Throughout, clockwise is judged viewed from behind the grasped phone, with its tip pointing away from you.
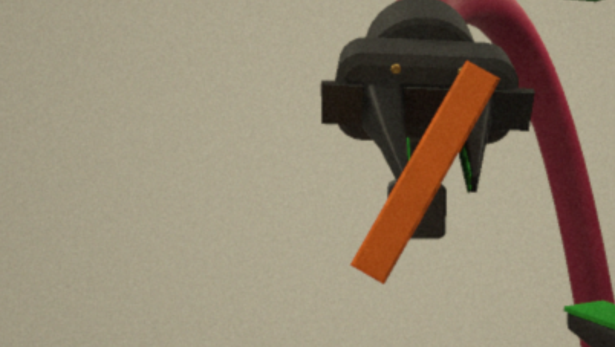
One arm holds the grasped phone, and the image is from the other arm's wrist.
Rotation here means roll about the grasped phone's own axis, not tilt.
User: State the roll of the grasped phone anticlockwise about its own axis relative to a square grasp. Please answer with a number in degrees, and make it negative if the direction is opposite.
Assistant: 28.2
